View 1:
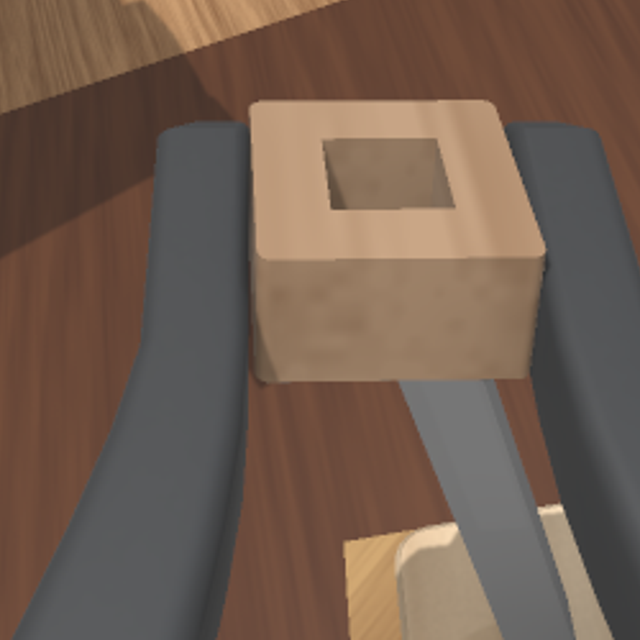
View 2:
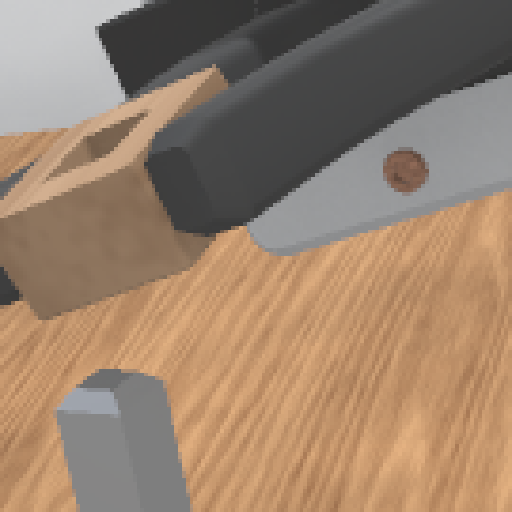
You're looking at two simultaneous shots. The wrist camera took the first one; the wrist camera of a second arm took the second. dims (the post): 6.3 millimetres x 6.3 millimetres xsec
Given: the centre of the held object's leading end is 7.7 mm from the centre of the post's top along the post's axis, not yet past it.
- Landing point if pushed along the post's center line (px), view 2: [175, 330]
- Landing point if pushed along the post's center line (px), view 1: [405, 361]
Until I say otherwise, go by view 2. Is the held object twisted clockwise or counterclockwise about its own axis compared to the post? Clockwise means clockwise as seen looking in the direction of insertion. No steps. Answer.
Counterclockwise
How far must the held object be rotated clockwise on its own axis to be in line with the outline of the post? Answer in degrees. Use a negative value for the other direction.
3
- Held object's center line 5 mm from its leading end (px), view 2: [125, 190]
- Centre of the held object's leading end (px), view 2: [158, 241]
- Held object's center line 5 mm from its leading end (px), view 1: [382, 229]
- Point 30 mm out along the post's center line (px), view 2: [28, 6]
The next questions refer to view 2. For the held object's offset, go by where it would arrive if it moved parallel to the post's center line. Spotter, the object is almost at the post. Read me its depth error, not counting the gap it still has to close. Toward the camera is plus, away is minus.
-7.1 mm
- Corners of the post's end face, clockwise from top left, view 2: [74, 387], [99, 368], [136, 370], [112, 390]
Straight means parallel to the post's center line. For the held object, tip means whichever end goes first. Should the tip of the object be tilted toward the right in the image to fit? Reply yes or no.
no
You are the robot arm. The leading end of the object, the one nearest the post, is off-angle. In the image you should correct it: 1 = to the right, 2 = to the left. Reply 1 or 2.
2
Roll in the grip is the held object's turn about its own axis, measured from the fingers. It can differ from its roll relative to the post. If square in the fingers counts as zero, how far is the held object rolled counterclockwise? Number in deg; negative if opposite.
2
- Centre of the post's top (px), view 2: [105, 379]
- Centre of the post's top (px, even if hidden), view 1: [400, 251]
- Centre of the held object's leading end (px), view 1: [378, 291]
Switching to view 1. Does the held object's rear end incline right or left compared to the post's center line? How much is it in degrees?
Right, 20°
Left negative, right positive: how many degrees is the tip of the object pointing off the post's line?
-20°
